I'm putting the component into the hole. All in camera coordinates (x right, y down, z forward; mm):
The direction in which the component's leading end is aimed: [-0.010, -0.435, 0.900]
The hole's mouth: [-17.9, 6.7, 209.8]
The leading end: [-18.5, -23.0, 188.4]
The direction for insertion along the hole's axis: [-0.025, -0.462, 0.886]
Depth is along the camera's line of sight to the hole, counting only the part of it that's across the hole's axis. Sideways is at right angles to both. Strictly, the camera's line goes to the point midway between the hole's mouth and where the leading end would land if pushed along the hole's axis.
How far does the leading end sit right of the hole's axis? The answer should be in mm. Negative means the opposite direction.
-6.5
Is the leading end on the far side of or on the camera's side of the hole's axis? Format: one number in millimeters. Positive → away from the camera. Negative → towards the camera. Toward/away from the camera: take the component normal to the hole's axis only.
-35.7
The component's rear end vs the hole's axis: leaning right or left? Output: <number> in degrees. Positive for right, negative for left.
-1.2
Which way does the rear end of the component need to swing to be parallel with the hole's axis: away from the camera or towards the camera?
away
